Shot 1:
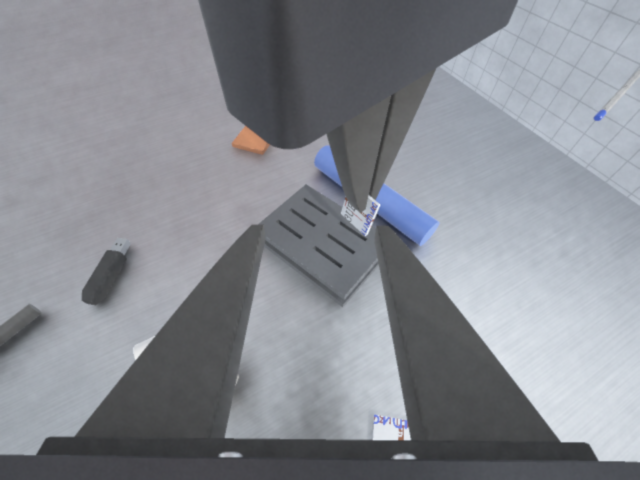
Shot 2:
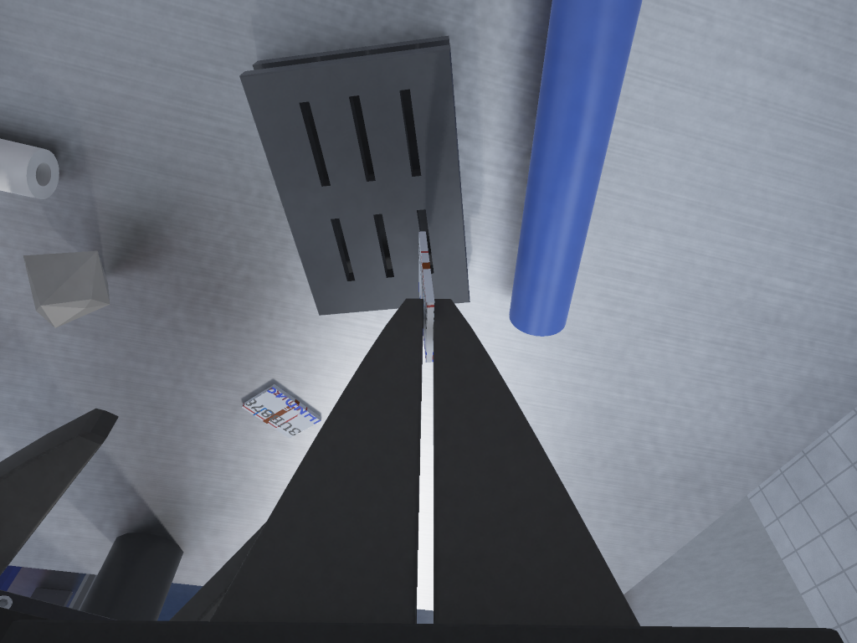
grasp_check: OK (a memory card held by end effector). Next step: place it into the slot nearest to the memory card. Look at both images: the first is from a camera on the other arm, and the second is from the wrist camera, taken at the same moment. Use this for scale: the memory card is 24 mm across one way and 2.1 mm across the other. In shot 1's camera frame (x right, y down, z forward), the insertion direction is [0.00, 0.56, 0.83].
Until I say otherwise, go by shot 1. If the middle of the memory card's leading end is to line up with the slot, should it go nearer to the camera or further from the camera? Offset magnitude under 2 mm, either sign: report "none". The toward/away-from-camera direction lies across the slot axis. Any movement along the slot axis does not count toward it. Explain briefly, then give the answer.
Shot 1: leading end at [353, 224], slot at [352, 231]
Shot 2: leading end at [422, 262], slot at [425, 243]
Let g be the gap along the axis, d the offset away from shot 1's camera, and s the offset to the right in shot 1
s ≈ 0.2 mm
In shot 1 it looks 4.9 mm out along the axis: 0.59 g + 0.81 d = 4.9
In shot 2 it looks 6.2 mm out along the axis: 0.51 g - 0.53 d + 0.68 s = 6.2
Solving: g = 10.3 mm, d = -1.5 mm
So: none
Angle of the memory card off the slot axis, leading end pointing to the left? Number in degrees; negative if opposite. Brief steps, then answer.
Leading end at [353, 224]
10 mm back along its center line: [356, 215]
If it were straight, that would be at [355, 215]
The difference has a component of 1.8 px to the right
At about 1.51 px/mm, that's 1.8 / 1.51 = 1.2 mm
Its back end leans asin(1.2 / 10) = 7° that way, so its leading end points to the left
So: +7
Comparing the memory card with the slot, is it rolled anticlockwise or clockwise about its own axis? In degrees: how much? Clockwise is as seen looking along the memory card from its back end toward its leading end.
Clockwise, 7 deg
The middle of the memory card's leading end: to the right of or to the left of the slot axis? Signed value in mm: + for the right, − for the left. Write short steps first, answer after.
Leading end at [353, 224], slot at [352, 231]
Gap along the axis ≈ 10.3 mm
Pushed straight in, it lands at [352, 232]
Its miss has a component of 0.3 px to the right
Scale that way ≈ 1.39 px/mm
Offset = 0.3 / 1.39 = 0.2 mm
So: +0.2
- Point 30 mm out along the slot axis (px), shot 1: [356, 204]
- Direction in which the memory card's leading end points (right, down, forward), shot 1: [-0.12, 0.55, 0.83]
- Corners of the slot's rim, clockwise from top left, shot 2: [416, 210], [425, 209], [434, 273], [425, 274]
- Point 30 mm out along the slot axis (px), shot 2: [424, 296]
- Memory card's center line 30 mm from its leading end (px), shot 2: [429, 329]
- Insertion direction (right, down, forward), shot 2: [0.01, -0.64, 0.77]
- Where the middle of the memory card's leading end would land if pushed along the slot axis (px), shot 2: [422, 246]
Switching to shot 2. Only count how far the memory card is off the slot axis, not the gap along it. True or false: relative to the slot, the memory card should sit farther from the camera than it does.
False
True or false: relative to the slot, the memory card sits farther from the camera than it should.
True
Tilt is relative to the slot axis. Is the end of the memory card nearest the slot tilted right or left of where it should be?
left
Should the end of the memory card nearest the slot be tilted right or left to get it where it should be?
right
